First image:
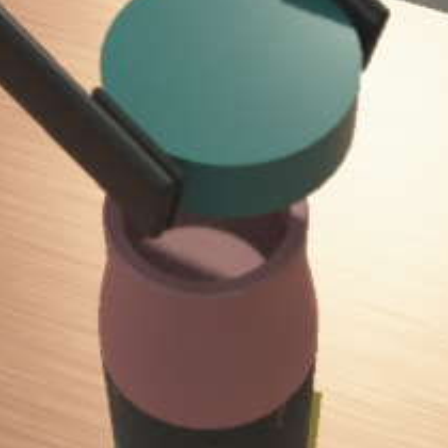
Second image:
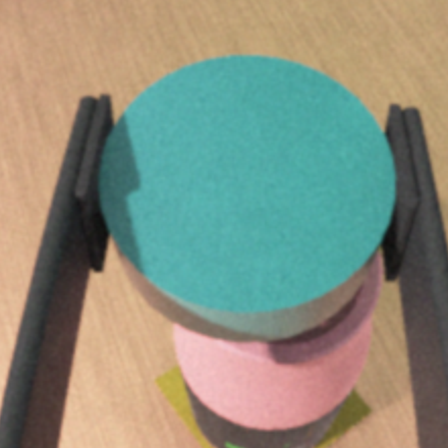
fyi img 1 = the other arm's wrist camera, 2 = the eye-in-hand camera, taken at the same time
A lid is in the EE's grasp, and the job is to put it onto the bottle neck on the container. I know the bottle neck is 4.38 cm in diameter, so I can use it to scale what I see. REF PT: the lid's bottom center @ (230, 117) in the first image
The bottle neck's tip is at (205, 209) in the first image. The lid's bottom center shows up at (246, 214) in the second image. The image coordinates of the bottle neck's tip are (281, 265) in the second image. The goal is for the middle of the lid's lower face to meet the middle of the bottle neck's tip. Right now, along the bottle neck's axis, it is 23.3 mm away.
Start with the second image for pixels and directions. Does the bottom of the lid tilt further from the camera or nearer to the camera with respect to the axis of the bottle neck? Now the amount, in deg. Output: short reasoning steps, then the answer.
Bottom at (246, 214)
10 mm back along its center line: (247, 188)
If it were straight, that would be at (247, 188)
The difference has a component of 0.6 px nearer to the camera
At about 5.02 px/mm, that's 0.6 / 5.02 = 0.1 mm
Its top leans asin(0.1 / 10) = 1° that way, so its bottom points further from the camera
=> further, 1°
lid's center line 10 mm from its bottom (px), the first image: (230, 82)
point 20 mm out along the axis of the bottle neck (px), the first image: (204, 150)
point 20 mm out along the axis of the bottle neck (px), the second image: (286, 223)
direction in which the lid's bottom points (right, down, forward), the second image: [-0.03, 0.60, 0.80]
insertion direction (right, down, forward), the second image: [-0.03, 0.61, 0.79]
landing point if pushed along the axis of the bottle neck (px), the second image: (245, 265)
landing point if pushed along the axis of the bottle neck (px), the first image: (230, 188)
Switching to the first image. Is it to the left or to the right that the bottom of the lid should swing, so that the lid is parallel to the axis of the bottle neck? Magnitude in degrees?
0°
